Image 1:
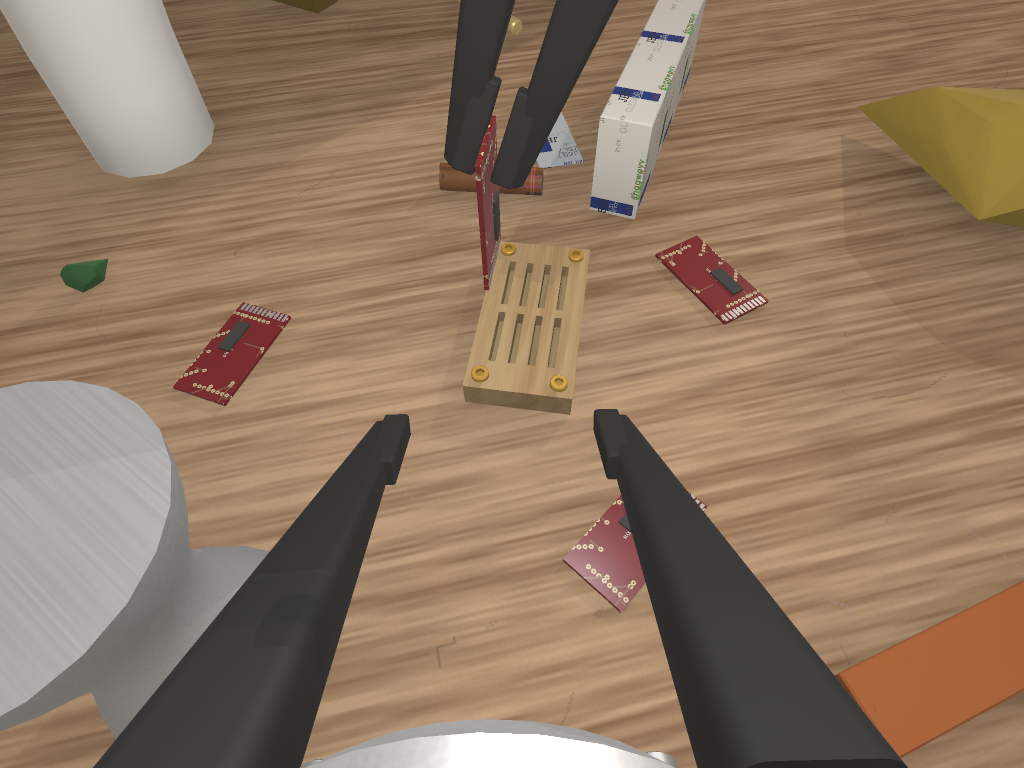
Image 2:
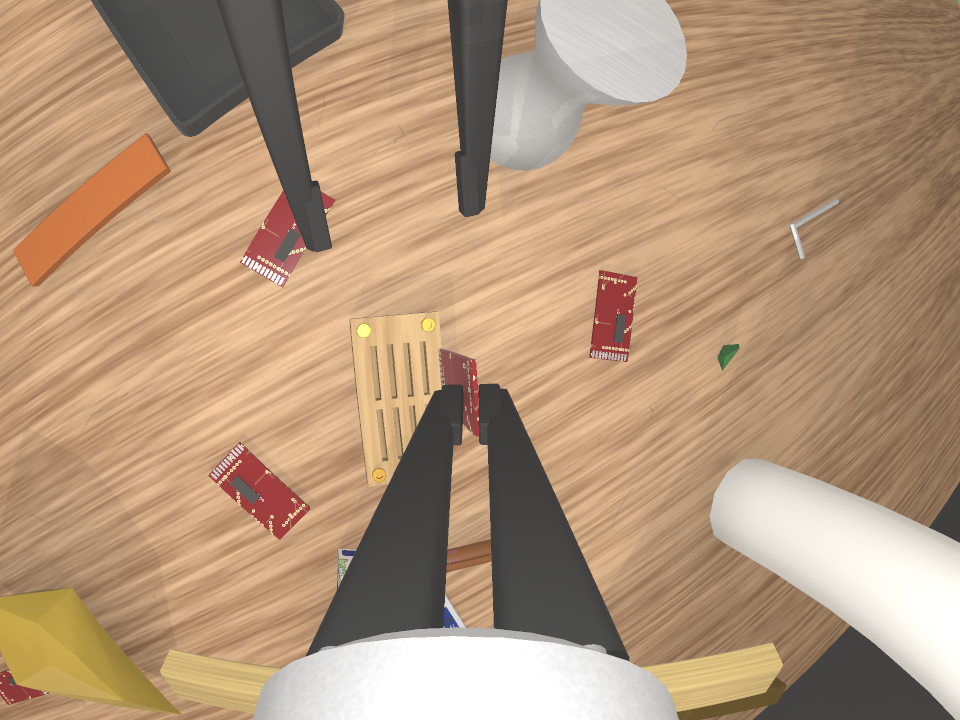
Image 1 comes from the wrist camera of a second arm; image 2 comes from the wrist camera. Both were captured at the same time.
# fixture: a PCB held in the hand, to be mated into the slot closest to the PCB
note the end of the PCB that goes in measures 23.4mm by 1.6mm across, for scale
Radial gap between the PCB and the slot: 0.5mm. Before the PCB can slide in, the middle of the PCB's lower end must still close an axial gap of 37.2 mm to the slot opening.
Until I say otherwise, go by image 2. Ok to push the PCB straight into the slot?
Yes. It's lined up and straight, so slide it straight in.
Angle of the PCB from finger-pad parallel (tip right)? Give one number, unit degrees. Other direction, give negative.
-17
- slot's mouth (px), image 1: (497, 335)
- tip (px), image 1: (492, 265)
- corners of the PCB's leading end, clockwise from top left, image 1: (496, 240), (501, 241), (489, 290), (484, 290)
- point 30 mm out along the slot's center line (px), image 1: (493, 280)
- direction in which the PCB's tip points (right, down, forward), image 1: [0.02, 0.57, 0.82]
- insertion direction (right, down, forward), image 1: [0.02, 0.57, 0.82]
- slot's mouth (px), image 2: (424, 368)
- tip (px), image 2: (442, 378)
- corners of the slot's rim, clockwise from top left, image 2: (419, 341), (425, 341), (429, 394), (424, 395)
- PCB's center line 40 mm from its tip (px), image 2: (470, 395)
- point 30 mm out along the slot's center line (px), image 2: (438, 376)
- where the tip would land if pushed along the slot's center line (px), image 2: (424, 368)
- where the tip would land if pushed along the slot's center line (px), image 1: (497, 335)
